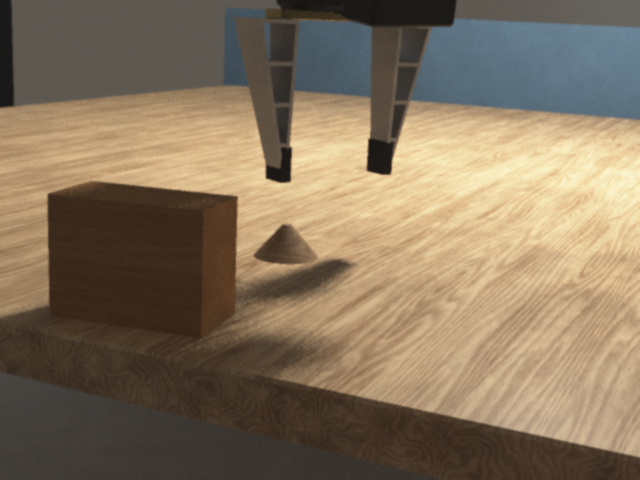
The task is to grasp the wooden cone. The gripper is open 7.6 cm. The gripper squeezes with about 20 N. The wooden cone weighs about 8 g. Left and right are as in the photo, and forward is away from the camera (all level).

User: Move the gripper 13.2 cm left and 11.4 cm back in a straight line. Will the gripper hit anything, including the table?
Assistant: Yes
